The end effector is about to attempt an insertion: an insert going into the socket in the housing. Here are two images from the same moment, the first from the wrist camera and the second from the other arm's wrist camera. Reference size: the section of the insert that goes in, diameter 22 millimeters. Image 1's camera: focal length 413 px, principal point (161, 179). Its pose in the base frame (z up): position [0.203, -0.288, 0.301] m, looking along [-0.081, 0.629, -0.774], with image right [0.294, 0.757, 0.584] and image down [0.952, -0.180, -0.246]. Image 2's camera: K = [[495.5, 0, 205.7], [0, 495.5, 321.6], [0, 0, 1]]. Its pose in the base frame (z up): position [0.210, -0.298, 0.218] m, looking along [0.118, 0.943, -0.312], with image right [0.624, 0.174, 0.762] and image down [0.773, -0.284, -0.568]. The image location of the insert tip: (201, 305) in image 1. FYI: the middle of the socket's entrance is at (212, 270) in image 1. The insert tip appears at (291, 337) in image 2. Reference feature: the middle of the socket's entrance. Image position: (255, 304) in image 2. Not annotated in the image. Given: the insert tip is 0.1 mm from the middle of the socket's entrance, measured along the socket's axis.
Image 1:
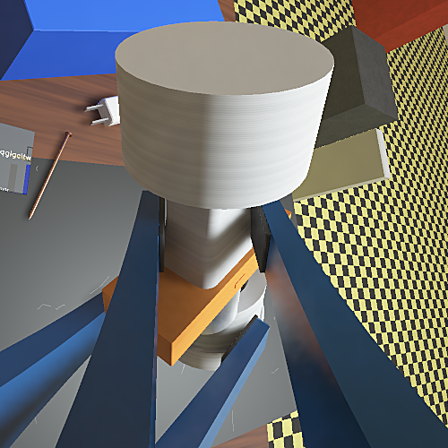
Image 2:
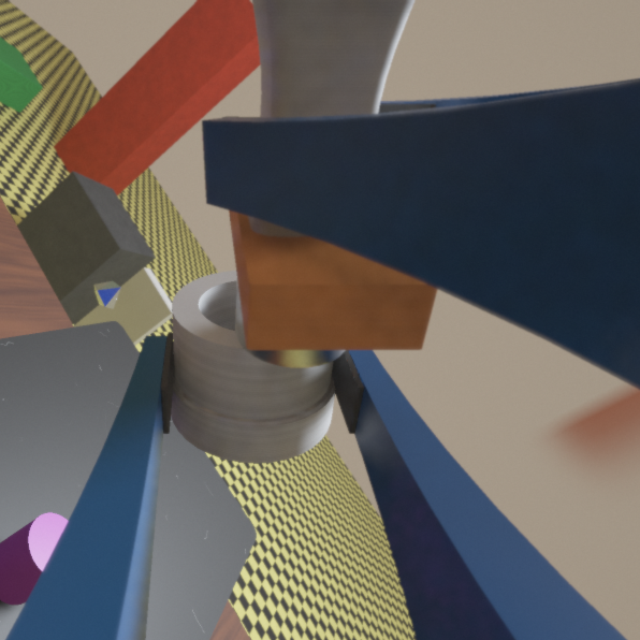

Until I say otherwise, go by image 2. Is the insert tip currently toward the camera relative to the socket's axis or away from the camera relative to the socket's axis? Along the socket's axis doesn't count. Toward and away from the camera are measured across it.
Toward
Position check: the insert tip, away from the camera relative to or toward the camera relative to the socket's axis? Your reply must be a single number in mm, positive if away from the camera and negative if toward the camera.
-13
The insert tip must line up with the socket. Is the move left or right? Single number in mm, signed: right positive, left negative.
-8
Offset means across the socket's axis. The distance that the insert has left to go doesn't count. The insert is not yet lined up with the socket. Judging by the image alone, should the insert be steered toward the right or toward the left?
Toward the left
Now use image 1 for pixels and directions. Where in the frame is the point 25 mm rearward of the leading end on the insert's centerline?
(206, 248)
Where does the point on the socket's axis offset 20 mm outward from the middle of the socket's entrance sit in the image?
(216, 226)
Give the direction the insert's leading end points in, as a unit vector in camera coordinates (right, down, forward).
[0.01, 0.81, 0.59]
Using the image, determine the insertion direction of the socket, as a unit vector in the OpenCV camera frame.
[0.01, 0.81, 0.59]
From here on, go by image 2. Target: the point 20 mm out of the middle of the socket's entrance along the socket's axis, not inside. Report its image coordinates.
(260, 215)
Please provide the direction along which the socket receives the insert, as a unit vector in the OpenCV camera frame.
[0.00, 0.86, 0.50]
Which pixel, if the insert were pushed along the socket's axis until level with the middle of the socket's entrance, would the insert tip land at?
(290, 337)
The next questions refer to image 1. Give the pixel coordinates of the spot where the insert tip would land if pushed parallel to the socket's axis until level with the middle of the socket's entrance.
(201, 305)
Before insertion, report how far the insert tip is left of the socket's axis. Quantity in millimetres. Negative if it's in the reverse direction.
2
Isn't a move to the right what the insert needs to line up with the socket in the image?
Yes
